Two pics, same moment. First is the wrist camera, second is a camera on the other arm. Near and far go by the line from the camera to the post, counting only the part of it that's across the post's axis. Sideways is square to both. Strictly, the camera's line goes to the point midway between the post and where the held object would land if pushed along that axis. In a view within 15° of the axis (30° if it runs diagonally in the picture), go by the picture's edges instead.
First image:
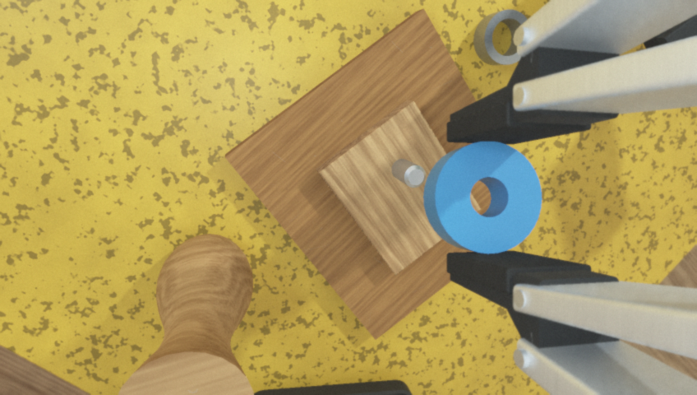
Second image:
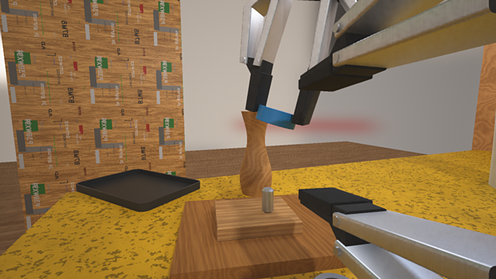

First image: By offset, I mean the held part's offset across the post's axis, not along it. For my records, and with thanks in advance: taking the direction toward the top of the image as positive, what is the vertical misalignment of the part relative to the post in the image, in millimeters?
+3 mm
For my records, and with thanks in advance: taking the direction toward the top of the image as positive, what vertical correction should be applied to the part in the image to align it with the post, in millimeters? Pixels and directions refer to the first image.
-3 mm
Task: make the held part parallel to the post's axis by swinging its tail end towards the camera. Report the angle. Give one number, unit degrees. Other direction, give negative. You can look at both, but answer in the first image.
-12
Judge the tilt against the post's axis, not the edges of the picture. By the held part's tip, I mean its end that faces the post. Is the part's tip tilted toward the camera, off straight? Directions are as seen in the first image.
No.
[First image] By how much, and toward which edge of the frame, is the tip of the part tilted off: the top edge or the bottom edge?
12° toward the bottom edge
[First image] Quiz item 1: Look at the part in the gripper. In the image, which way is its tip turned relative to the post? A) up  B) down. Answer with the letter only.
B
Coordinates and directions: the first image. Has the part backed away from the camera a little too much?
No
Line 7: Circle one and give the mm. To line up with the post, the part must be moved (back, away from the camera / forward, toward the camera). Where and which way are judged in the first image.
Back, away from the camera, 5 mm
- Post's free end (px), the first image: [416, 177]
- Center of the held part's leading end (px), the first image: [473, 198]
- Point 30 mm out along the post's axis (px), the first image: [441, 190]
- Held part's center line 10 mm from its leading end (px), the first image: [485, 197]
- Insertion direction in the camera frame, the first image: [-0.23, -0.24, 0.94]
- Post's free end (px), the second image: [267, 188]
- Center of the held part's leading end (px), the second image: [274, 123]
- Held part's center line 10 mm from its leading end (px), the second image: [277, 113]
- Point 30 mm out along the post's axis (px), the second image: [268, 158]
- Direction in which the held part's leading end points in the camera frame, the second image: [-0.28, 0.95, 0.16]
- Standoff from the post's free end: 64 mm
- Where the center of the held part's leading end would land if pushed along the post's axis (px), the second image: [273, 188]
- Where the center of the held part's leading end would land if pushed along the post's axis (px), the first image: [411, 167]
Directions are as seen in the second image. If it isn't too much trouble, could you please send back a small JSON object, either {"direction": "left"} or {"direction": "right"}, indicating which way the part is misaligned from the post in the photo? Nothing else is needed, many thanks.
{"direction": "right"}
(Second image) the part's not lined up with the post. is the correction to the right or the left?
to the left
